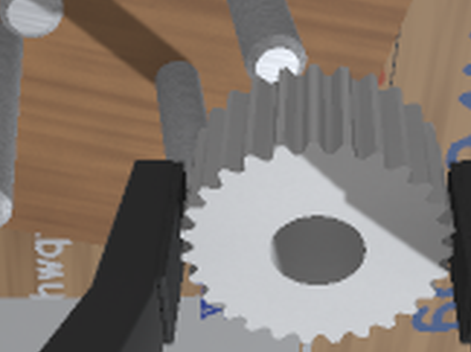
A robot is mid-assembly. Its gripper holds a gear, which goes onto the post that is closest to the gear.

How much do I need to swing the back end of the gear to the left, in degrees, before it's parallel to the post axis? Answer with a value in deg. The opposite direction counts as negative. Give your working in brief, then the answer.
Leading end at (317, 168)
20 mm back along its center line: (317, 250)
If it were straight, that would be at (345, 248)
The difference has a component of 26.9 px to the left
At about 6.82 px/mm, that's 26.9 / 6.82 = 3.9 mm
Its back end leans asin(3.9 / 20) = 11° that way, so its leading end points to the right
So: -11
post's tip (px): (277, 66)
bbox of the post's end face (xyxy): [256, 48, 298, 84]
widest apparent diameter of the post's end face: 43 px
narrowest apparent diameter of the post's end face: 36 px
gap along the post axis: 32.5 mm
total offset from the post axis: 0.9 mm
